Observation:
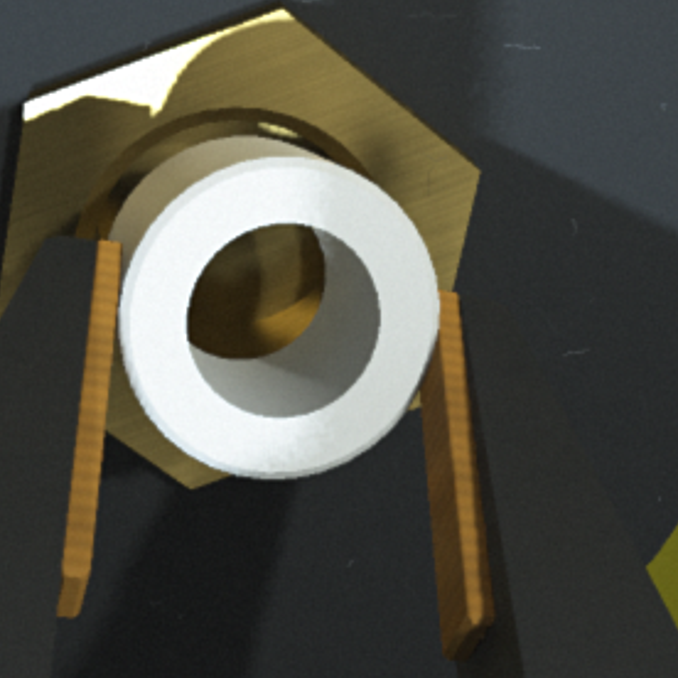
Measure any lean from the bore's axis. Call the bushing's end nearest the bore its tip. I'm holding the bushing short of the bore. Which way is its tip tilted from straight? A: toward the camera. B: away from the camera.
B
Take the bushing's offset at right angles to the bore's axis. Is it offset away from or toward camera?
Toward
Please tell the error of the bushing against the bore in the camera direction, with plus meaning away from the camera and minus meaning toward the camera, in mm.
-1.5 mm
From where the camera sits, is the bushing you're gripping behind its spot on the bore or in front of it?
In front
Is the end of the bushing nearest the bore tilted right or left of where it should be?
left
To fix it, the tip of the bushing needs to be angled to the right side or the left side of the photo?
It needs to be angled to the right side.
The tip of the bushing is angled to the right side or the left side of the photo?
It is angled to the left side.
